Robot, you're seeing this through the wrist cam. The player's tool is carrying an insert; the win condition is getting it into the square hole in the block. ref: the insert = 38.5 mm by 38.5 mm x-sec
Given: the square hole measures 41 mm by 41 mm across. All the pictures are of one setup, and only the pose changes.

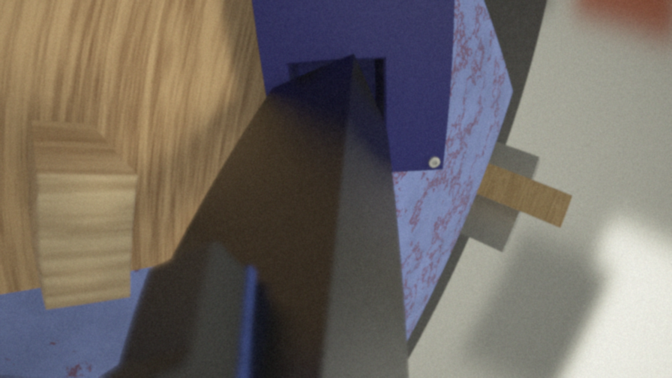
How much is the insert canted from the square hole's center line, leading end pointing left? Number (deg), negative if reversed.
-4.6
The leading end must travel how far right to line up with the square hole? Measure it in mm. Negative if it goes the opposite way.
3.4
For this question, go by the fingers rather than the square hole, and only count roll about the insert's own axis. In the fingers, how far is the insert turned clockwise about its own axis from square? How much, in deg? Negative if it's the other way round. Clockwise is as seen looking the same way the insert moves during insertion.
0.9
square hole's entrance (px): (338, 105)

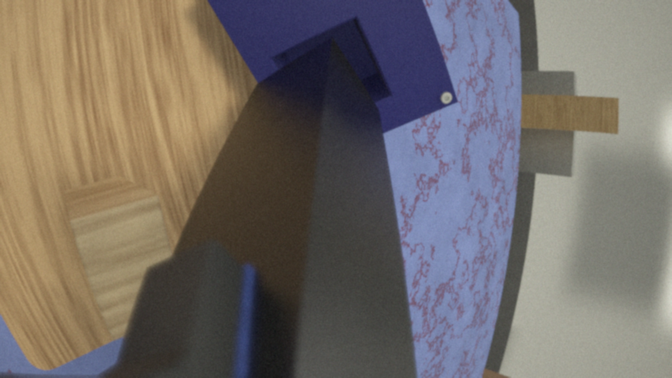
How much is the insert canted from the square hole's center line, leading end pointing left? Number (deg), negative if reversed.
-5.3
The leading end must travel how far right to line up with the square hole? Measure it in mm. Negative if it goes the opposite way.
7.5
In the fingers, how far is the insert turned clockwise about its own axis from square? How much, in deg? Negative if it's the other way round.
-6.5
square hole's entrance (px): (333, 77)

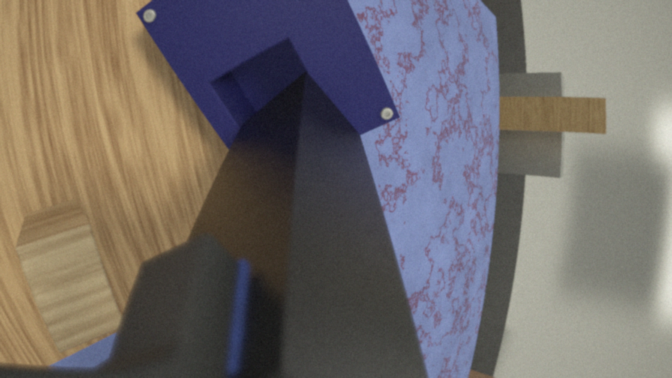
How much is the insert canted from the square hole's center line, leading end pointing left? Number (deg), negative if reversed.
-2.8
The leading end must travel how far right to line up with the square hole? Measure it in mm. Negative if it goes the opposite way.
-15.4
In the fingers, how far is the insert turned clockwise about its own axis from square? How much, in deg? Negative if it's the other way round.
-12.4
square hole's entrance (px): (269, 98)

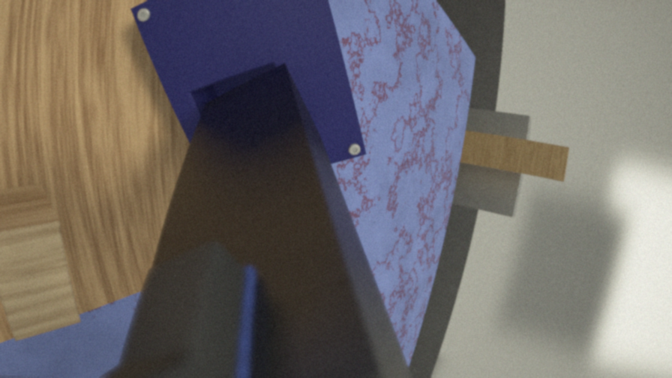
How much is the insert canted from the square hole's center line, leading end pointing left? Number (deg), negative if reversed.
4.2
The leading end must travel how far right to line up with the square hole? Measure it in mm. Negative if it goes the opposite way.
-8.6
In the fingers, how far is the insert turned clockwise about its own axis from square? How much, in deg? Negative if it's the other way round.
3.6
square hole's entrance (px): (245, 117)

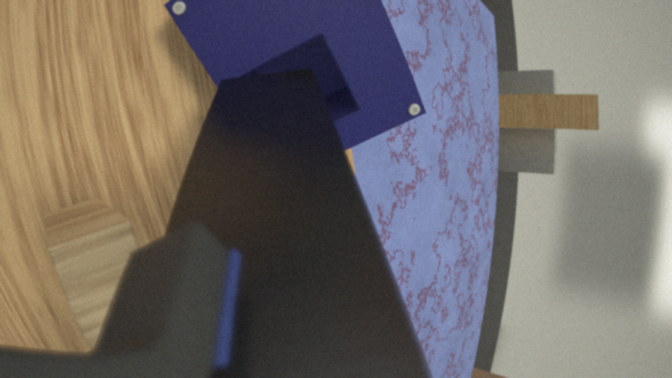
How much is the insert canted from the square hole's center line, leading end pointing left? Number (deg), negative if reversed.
2.6
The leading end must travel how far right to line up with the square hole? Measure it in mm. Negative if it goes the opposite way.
13.3
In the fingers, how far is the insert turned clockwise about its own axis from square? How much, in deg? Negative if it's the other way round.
23.3
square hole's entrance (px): (300, 94)

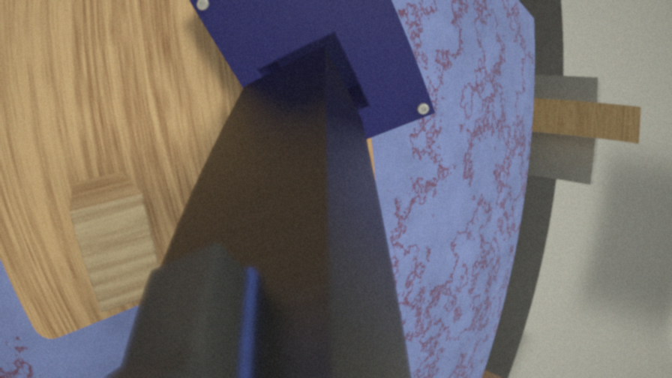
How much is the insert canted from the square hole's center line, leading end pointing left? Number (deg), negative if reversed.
2.6
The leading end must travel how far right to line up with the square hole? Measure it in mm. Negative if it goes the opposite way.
2.8
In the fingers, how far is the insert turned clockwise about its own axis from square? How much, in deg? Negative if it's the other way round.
-0.1
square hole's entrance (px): (313, 88)

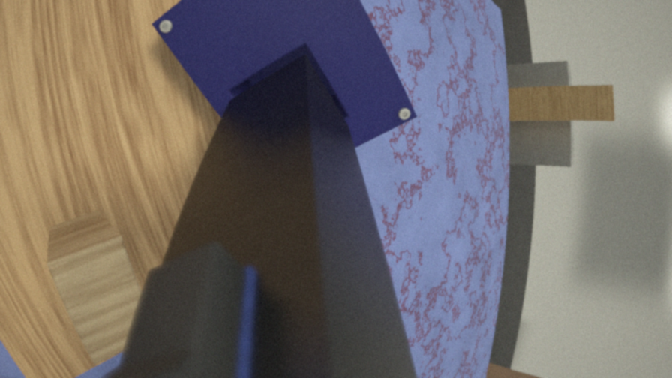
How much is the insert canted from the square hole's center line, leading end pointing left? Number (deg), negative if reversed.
0.0
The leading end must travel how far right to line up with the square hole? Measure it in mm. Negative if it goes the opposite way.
-0.6
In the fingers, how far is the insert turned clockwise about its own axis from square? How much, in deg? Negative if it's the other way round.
-2.9
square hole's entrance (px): (289, 103)

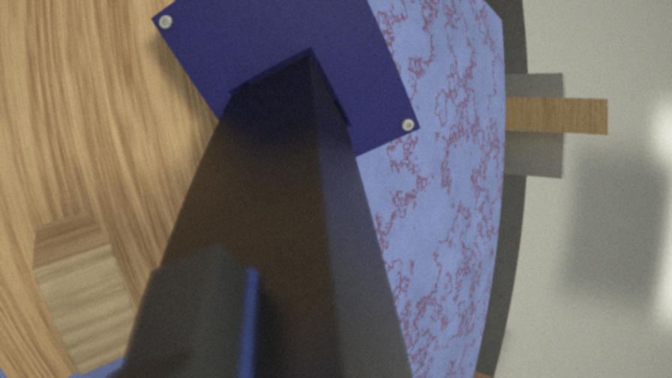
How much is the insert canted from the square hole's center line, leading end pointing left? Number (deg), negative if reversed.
0.0
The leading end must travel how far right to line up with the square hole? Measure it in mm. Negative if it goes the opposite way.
0.0
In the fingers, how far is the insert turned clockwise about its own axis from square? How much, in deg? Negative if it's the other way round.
0.0
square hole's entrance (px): (290, 109)
